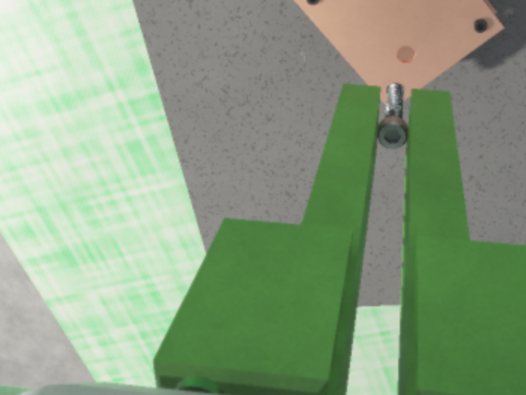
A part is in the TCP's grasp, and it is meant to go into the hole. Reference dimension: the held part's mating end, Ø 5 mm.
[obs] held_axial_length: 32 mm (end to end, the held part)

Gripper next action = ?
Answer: Shift the part 2 mm right and 2 mm towards the camera. Then slide it straight in.
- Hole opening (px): (406, 54)
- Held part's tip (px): (396, 90)
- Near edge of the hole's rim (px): (406, 45)
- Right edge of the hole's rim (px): (415, 55)
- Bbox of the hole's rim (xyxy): [396, 45, 415, 63]
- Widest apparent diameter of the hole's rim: 18 px
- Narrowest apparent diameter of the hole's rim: 17 px
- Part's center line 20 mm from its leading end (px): (393, 117)
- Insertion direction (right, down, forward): [0.10, -0.43, 0.90]
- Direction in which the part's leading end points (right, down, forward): [0.10, -0.43, 0.90]
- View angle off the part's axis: 22°
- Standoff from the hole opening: 28 mm
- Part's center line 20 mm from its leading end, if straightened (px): (393, 117)
